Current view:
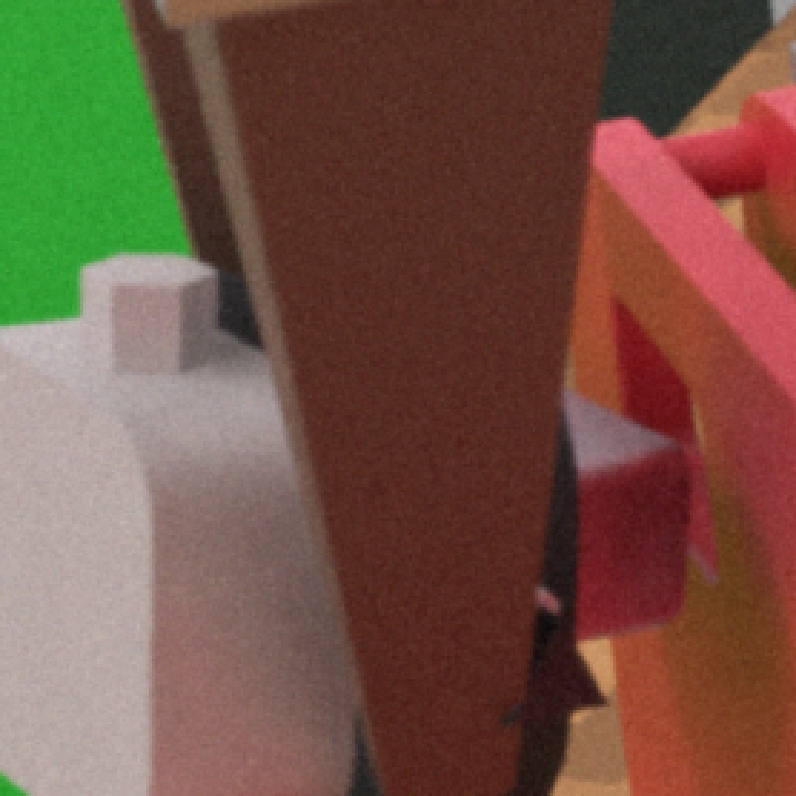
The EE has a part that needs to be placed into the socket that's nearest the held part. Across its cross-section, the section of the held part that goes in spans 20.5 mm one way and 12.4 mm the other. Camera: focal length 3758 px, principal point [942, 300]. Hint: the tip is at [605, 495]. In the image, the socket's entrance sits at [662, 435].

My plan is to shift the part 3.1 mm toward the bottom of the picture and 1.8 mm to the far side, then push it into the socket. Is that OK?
No. That move goes the wrong way. Tilt the part's rear end 3 deg toward the bottom of the picture and 21 deg to the far side, pivoting on its tip. Twist it 2 deg clockwise, as seen from its rear end. Move the part 3.1 mm toward the top of the picture and 1.8 mm to the far side. Then guide it straight in.
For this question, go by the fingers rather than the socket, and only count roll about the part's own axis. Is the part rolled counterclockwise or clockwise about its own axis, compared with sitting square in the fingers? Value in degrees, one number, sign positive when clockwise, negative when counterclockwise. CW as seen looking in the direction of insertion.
-16
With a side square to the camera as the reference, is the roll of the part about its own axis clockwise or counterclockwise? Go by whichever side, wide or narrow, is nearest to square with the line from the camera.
Clockwise
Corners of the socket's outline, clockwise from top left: [607, 287], [696, 400], [719, 591], [630, 466]
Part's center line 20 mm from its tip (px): [337, 542]
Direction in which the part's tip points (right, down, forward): [0.79, -0.11, 0.60]
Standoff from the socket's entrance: 5.0 mm
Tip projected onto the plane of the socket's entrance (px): [677, 479]
